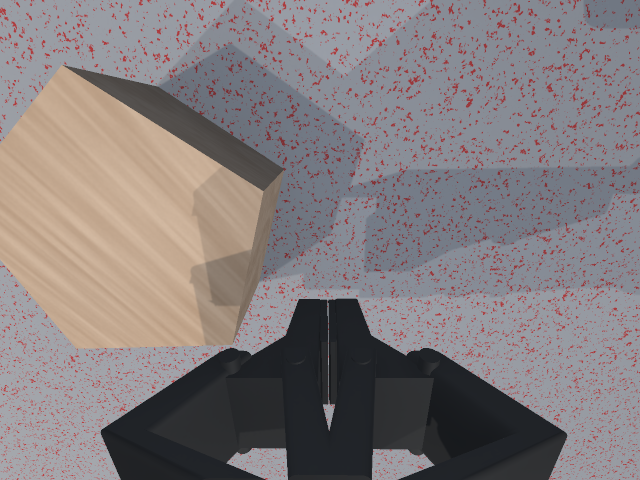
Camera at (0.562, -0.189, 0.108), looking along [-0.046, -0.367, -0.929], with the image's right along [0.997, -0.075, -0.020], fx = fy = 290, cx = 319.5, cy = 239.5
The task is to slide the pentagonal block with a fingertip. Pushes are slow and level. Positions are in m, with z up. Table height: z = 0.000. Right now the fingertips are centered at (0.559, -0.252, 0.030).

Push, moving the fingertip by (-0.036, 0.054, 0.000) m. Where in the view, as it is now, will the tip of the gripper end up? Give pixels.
(179, 170)

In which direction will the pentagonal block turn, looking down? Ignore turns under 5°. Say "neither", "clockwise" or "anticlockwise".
anticlockwise
